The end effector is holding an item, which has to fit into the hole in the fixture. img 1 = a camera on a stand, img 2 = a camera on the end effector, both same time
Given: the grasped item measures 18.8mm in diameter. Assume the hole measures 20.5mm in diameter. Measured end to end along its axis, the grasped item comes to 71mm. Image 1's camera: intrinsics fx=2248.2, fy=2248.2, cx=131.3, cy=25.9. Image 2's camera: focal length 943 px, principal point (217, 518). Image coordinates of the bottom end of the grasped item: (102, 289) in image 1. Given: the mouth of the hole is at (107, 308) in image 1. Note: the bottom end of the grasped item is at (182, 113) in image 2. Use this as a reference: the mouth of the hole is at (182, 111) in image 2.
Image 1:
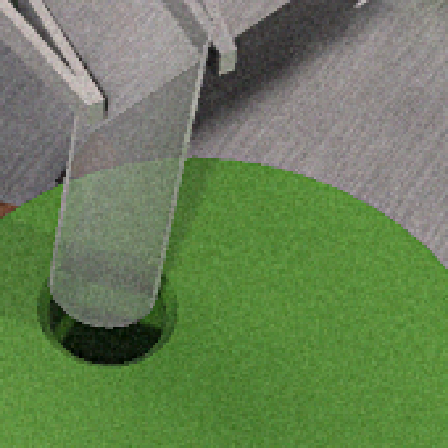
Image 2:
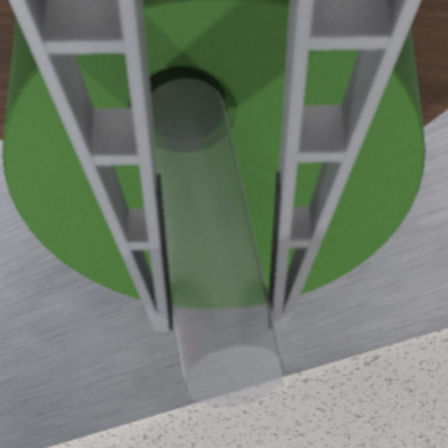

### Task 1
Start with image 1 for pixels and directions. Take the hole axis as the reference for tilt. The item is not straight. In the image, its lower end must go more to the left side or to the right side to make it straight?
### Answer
right

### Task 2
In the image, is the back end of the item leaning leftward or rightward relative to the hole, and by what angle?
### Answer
Rightward, 6°

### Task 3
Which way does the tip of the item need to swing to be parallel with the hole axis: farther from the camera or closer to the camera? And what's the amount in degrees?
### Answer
7 deg farther

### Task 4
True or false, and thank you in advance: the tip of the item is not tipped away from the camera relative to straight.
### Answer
True

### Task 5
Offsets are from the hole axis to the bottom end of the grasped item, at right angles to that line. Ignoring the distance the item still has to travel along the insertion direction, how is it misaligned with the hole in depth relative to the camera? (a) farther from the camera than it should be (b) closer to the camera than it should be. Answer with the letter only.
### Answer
a

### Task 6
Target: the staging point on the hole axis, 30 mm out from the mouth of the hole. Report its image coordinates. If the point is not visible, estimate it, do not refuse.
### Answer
(112, 202)

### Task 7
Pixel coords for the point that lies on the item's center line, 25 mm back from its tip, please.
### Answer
(121, 187)

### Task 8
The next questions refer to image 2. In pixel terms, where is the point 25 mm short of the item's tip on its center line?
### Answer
(198, 195)

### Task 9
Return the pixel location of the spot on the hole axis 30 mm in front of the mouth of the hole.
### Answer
(181, 217)

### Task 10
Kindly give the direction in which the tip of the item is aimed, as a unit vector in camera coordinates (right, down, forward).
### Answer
[-0.15, -0.88, 0.45]

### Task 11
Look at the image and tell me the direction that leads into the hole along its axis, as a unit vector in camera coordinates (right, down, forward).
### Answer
[-0.01, -0.92, 0.40]

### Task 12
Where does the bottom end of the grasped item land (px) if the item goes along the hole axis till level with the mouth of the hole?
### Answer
(182, 103)

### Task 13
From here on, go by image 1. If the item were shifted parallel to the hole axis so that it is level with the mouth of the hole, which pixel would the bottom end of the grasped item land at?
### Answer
(102, 298)
